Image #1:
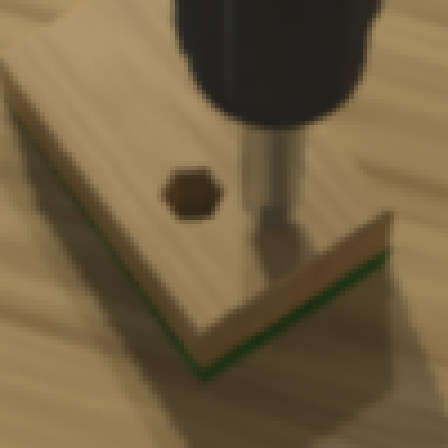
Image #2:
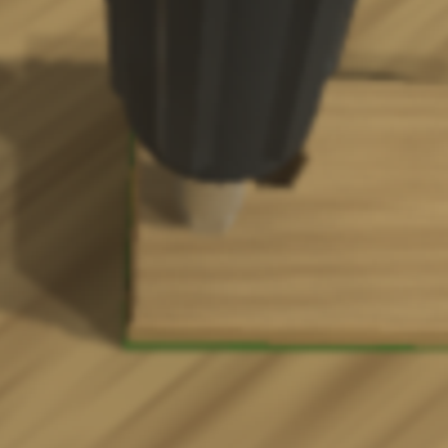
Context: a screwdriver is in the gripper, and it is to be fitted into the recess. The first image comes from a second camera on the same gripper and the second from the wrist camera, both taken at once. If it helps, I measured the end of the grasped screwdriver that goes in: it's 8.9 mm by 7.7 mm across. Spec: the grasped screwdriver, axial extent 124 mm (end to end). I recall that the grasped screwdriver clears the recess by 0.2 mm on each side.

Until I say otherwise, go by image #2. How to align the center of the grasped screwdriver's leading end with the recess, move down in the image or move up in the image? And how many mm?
7.8 mm up
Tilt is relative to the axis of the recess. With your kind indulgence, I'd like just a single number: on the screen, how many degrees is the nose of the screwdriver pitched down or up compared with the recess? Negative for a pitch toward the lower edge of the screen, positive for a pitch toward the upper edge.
-2°
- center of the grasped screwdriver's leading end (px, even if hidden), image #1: (270, 205)
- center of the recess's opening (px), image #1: (193, 195)
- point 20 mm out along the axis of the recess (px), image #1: (189, 132)
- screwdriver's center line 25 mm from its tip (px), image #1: (273, 133)
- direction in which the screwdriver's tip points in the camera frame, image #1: [0.08, 0.46, 0.89]
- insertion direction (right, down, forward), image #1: [0.07, 0.50, 0.86]
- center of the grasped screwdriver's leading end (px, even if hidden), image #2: (208, 207)
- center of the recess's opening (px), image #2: (272, 157)
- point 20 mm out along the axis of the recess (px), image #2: (288, 116)
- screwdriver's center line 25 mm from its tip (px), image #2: (214, 152)
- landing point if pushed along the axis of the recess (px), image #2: (207, 211)
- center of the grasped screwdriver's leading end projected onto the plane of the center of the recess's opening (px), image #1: (270, 212)
